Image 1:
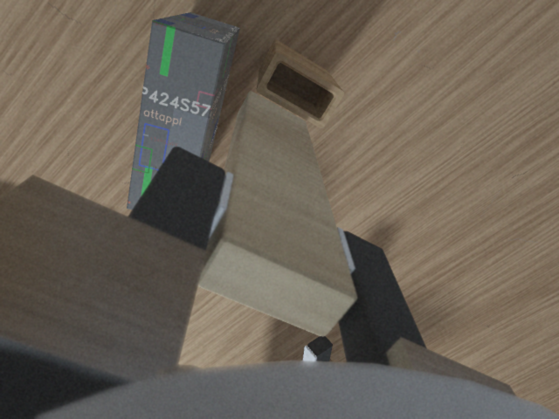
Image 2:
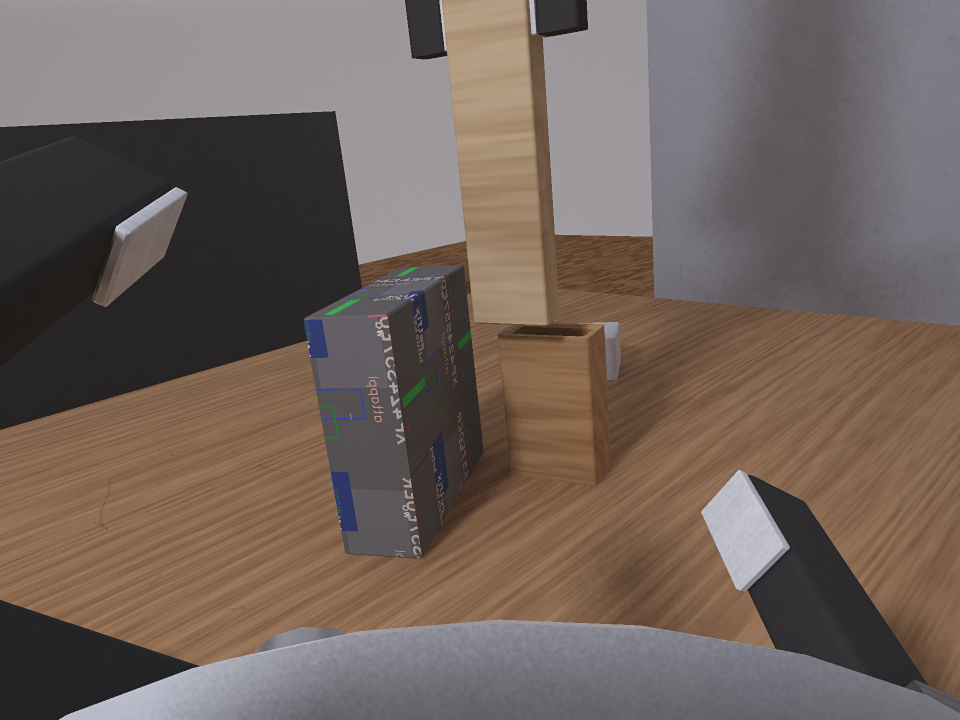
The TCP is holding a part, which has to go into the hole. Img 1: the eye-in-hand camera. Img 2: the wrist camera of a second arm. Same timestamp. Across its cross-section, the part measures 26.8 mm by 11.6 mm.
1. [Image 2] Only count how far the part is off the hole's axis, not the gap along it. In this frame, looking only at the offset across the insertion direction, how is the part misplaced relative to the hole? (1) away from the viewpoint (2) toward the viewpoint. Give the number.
2
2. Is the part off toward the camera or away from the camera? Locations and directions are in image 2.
toward the camera
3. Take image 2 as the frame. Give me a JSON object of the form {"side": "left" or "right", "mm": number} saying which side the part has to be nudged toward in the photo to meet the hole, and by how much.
{"side": "right", "mm": 11}
